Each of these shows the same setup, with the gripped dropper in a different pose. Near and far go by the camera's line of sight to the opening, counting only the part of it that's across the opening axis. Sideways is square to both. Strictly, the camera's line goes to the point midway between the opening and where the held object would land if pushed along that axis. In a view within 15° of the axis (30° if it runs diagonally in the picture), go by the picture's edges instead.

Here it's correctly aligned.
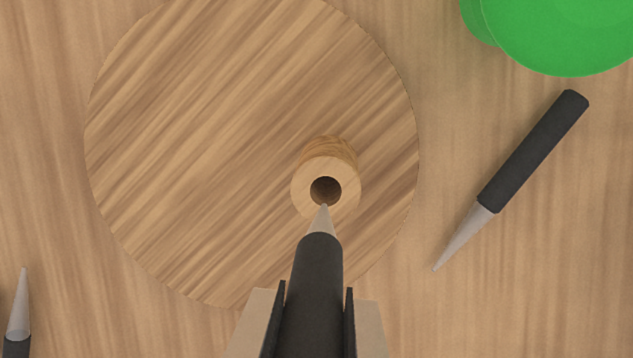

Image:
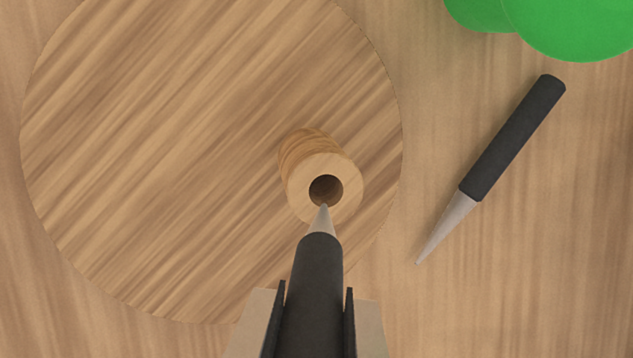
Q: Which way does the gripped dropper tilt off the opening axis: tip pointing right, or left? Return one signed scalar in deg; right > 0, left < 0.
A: +9

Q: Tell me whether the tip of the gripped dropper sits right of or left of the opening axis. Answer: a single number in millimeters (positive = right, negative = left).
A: -2

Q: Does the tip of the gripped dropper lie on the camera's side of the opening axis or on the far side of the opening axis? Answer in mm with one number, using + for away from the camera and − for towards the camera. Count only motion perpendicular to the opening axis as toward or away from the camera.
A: +3

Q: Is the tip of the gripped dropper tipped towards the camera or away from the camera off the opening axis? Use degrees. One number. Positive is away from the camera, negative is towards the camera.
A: +6
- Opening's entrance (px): [326, 191]

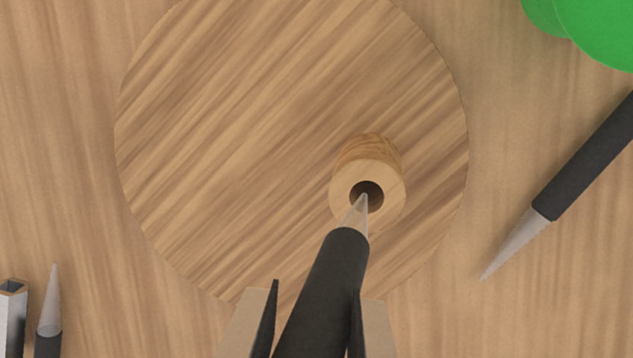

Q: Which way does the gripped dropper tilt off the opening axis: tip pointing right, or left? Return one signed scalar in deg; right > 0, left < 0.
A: +5

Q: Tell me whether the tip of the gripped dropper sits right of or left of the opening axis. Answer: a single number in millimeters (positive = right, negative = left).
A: -1

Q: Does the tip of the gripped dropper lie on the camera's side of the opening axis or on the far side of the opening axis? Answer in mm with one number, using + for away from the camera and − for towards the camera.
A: -1

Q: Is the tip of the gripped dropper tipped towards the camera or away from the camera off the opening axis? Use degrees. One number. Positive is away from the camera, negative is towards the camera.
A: -2
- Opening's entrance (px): [366, 197]

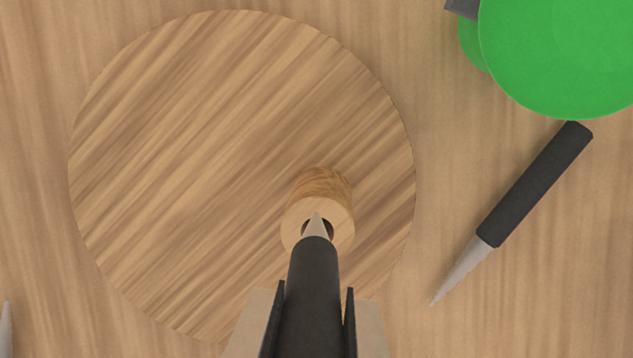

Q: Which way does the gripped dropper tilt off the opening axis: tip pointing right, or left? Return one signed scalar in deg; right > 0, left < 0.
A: -1

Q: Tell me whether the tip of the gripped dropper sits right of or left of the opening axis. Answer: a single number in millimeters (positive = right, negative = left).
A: -1

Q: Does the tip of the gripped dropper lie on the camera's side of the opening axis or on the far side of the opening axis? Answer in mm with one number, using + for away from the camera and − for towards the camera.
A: -6

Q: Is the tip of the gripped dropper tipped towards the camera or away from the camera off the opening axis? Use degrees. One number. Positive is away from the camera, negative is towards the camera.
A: +3
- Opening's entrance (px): [317, 232]
